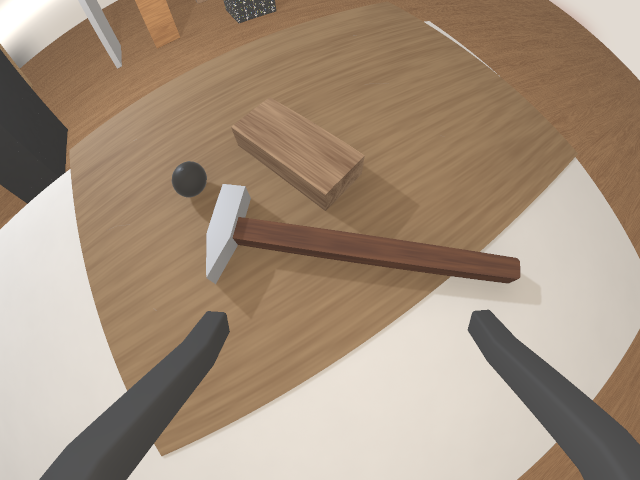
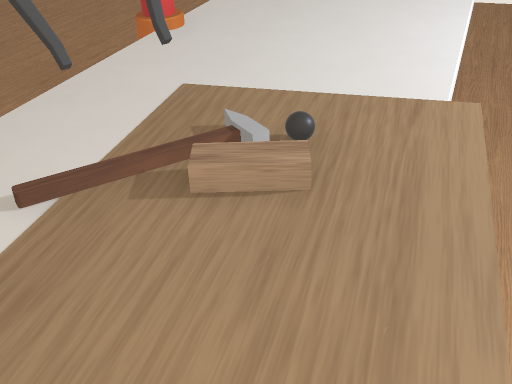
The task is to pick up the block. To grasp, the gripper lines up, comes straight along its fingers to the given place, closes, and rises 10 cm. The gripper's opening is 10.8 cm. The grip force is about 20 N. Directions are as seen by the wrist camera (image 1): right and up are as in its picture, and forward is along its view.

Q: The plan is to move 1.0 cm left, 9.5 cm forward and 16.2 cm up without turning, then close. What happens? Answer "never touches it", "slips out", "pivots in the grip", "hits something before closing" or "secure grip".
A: never touches it
